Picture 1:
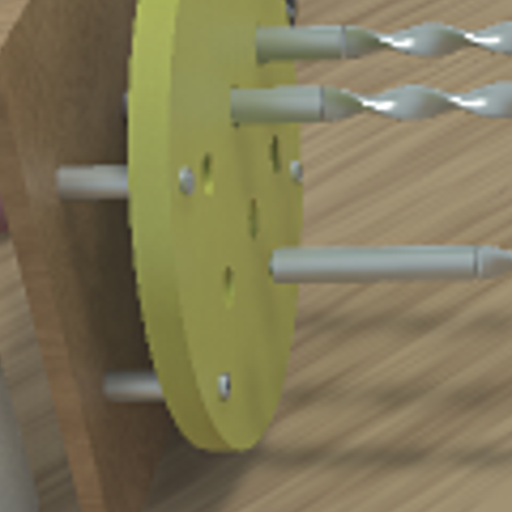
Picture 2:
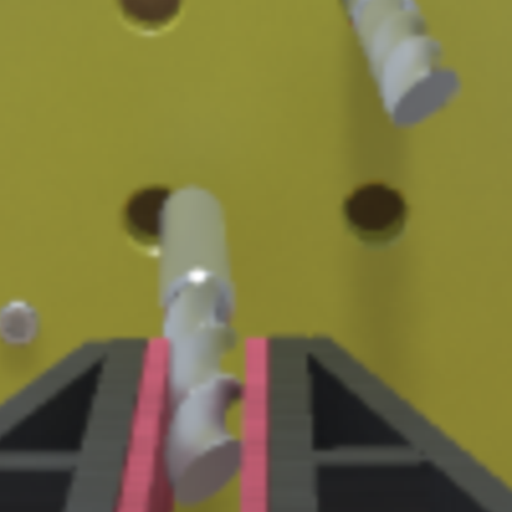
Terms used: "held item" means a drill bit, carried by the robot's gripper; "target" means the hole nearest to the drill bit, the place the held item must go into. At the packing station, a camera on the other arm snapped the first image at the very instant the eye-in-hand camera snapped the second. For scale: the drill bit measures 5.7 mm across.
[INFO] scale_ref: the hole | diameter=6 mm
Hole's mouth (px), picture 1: (228, 288)
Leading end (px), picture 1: (272, 266)
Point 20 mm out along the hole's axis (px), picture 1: (349, 287)
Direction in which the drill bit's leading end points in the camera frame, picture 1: [-0.98, -0.01, 0.18]
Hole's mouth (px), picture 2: (155, 219)
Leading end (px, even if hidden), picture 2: (192, 216)
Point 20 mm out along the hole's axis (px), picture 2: (150, 269)
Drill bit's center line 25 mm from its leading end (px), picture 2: (196, 281)
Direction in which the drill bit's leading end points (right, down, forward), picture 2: [-0.05, -0.20, 0.98]
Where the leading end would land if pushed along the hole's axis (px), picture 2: (192, 201)
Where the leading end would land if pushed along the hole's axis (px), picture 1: (231, 266)
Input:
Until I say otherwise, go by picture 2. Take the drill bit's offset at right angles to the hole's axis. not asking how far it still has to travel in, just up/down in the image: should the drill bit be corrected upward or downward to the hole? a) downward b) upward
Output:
a
